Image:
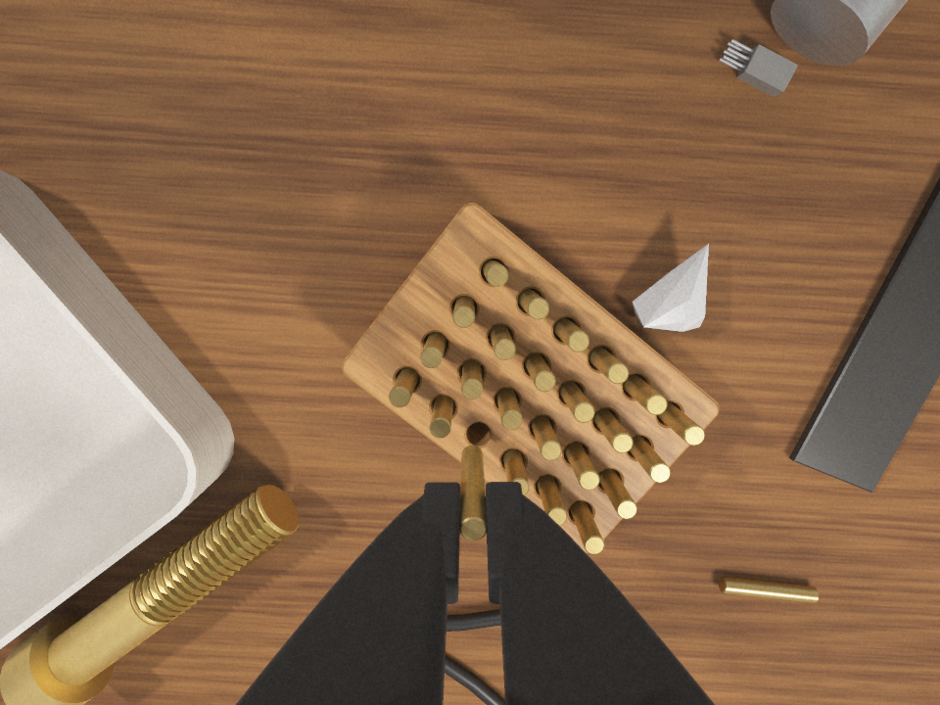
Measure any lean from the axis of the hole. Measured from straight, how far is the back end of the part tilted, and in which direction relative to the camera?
6°, away from the camera
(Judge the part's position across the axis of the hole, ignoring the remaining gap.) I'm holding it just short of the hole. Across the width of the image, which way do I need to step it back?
To the right.
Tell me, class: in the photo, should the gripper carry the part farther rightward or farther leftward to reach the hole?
It should carry it farther rightward.
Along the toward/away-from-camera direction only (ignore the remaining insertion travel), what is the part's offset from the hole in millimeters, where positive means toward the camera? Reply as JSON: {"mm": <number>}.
{"mm": 1.9}
